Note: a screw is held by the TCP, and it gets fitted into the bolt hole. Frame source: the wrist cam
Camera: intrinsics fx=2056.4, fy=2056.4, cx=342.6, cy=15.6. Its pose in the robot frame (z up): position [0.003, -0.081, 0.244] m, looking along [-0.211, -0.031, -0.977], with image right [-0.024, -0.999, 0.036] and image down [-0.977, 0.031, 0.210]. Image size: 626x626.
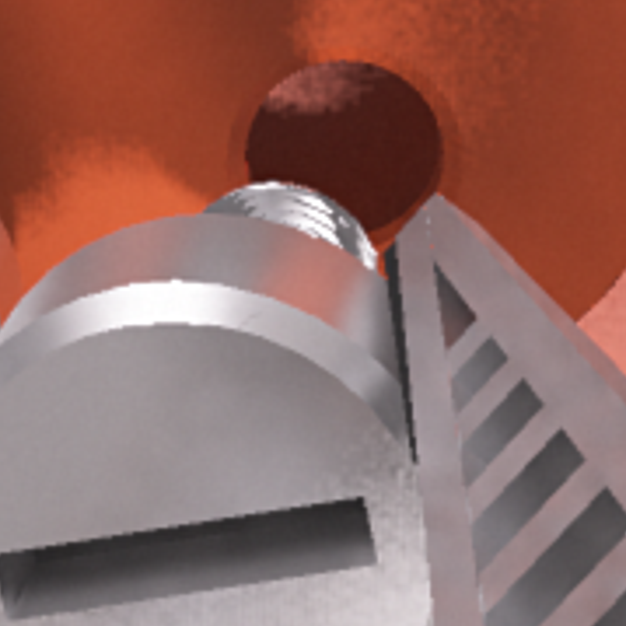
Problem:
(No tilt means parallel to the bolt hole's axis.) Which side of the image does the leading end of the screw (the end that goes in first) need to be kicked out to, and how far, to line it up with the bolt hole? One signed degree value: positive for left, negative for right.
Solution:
7°
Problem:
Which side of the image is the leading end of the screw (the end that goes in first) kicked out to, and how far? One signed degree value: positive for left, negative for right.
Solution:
-7°
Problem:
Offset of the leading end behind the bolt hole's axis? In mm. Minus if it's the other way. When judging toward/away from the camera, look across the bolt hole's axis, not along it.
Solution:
3.8
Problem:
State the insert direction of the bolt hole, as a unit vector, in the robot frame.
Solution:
[0.00, 0.00, -1.00]
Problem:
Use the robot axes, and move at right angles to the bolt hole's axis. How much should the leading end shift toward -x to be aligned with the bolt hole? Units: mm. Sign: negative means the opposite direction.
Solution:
-4.1
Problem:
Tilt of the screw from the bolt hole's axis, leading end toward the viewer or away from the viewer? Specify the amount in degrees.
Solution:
Away, 1 degree
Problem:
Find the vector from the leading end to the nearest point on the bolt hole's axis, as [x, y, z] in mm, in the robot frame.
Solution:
[4.1, -7.4, 0.0]
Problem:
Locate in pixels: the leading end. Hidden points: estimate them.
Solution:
(277, 278)
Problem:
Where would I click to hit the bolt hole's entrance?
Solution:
(345, 161)
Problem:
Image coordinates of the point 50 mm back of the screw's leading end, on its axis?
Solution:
(200, 507)
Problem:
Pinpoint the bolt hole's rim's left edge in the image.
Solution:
(245, 169)
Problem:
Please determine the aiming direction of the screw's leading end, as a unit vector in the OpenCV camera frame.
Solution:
[0.08, -0.20, 0.98]
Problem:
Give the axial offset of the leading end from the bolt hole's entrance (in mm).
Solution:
24.6 mm
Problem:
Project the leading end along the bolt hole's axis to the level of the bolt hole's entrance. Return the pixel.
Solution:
(276, 200)
